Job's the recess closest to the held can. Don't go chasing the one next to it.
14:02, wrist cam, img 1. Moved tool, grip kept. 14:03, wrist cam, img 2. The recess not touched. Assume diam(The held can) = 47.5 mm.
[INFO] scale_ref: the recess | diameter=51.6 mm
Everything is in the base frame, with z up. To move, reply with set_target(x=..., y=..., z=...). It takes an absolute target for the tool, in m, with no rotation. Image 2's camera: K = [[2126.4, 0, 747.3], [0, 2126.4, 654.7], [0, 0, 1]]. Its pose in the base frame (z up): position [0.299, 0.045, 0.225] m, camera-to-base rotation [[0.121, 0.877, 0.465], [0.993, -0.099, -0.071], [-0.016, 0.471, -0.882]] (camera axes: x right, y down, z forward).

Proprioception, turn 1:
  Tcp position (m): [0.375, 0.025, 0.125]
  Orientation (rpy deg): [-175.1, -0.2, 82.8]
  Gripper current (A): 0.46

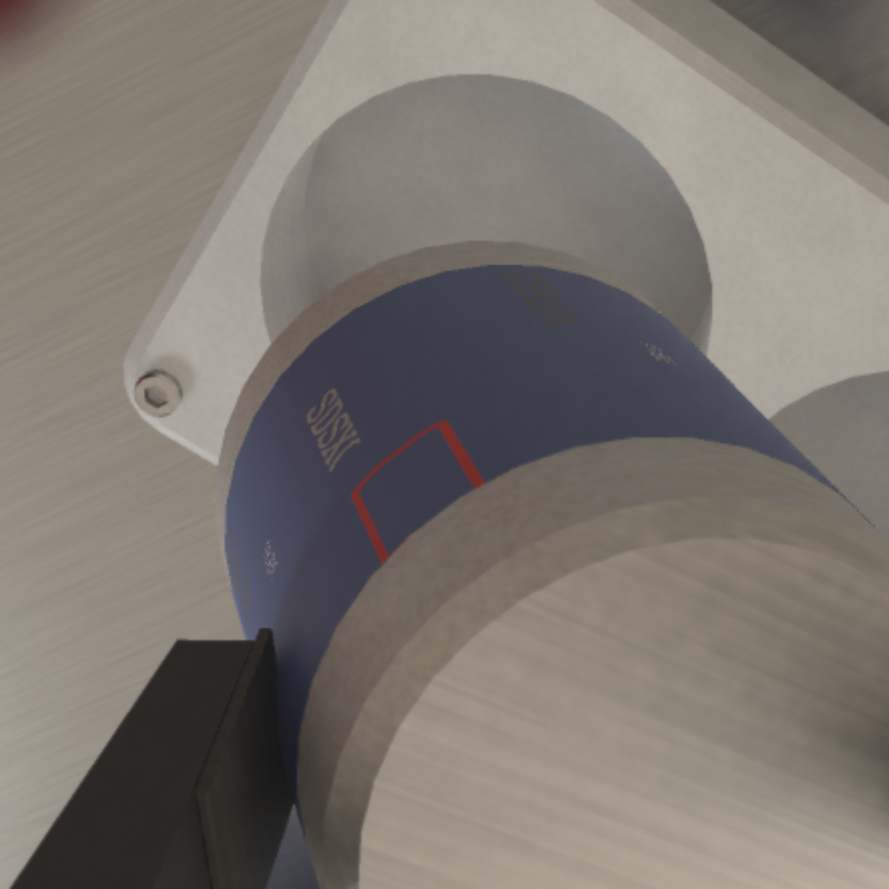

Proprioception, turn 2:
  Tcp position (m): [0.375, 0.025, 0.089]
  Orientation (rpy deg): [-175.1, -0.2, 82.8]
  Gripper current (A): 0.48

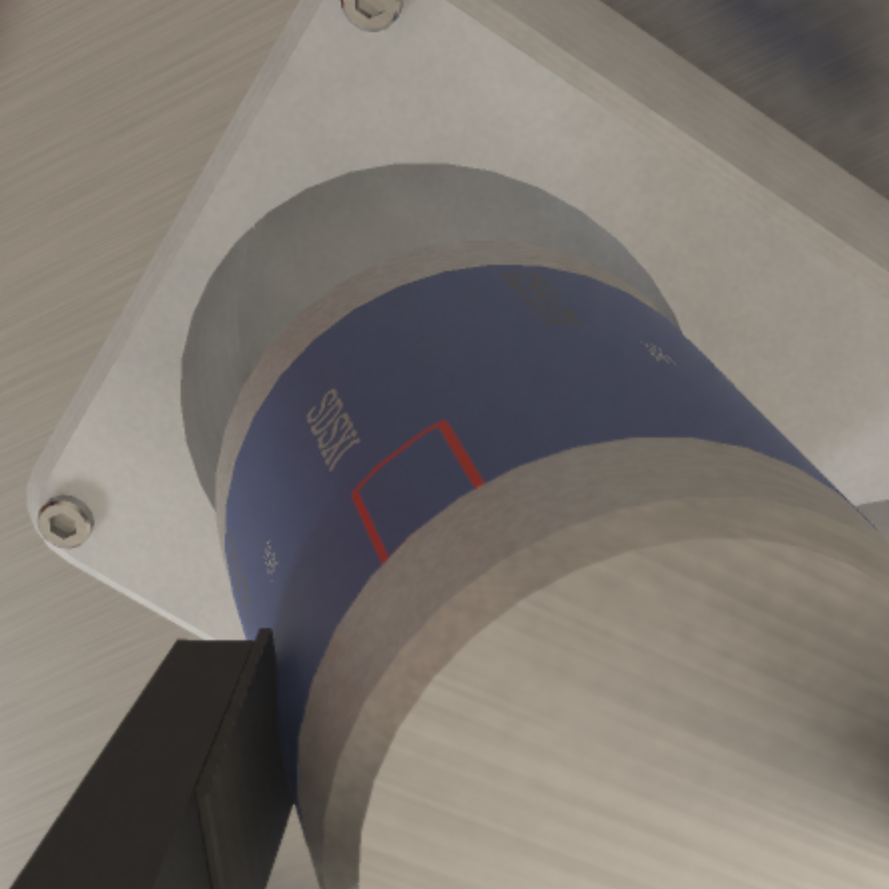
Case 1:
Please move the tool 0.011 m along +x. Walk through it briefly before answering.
Now at [0.375, 0.025, 0.089]
Move by [0.011, 0.000, 0.000]
x: 0.375 + 0.011 = 0.386
y: 0.025 + 0.000 = 0.025
z: 0.089 + 0.000 = 0.089
=> set_target(x=0.386, y=0.025, z=0.089)
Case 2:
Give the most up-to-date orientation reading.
[-175.1, -0.2, 82.8]
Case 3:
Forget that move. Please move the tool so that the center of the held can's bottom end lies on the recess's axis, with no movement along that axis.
set_target(x=0.374, y=0.020, z=0.089)
